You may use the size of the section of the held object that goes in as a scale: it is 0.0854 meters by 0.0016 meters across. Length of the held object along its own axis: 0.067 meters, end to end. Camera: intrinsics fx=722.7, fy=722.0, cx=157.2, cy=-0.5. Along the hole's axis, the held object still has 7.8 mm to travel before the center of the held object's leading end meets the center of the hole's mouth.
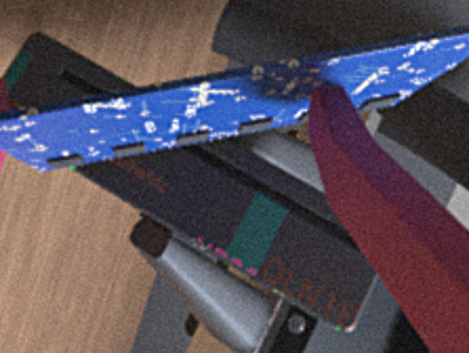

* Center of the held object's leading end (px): (217, 135)
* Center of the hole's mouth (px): (207, 155)
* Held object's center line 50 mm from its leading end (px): (233, 94)
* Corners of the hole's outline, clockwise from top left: (68, 70), (362, 239), (358, 248), (64, 77)
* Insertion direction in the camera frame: [0.02, 0.32, 0.95]
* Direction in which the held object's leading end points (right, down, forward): [0.02, 0.32, 0.95]
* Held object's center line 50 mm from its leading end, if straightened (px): (233, 94)
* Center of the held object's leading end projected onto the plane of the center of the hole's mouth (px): (215, 140)
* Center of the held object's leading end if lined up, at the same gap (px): (208, 151)

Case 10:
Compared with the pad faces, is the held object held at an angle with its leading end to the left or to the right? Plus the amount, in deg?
0.0°

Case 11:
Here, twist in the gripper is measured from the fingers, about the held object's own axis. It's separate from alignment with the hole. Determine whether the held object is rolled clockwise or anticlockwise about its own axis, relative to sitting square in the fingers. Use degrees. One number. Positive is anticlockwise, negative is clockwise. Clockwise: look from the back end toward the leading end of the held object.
10.2

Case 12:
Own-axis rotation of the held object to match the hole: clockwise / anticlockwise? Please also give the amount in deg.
Clockwise, 40.5°

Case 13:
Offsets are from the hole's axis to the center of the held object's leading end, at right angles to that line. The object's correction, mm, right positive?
-2.3 mm

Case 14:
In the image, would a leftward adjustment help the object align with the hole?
Yes

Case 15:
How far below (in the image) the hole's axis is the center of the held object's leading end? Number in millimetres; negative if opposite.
-3.8

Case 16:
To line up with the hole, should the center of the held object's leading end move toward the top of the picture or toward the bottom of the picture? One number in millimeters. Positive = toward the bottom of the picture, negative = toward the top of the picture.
3.8
